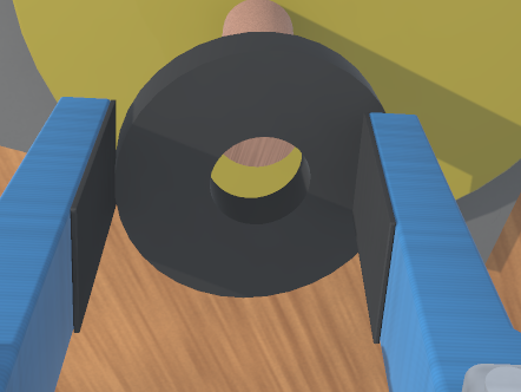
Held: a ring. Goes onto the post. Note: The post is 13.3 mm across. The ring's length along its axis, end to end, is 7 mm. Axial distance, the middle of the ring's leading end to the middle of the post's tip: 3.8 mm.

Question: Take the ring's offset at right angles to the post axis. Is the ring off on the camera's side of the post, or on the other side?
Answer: the other side
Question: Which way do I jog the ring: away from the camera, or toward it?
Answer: toward
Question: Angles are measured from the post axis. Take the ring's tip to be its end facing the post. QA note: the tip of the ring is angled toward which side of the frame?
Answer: Left
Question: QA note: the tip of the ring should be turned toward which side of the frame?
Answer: Right
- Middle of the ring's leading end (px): (254, 156)
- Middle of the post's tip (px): (256, 127)
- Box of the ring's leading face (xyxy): [116, 31, 386, 268]
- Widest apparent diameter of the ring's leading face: 272 px
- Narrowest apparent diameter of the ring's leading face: 233 px
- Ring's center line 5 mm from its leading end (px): (259, 175)
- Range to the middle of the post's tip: 12.7 cm
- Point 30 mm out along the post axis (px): (254, 251)
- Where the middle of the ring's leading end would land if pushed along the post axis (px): (254, 143)
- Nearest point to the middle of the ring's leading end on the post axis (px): (256, 140)
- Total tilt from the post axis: 8 deg
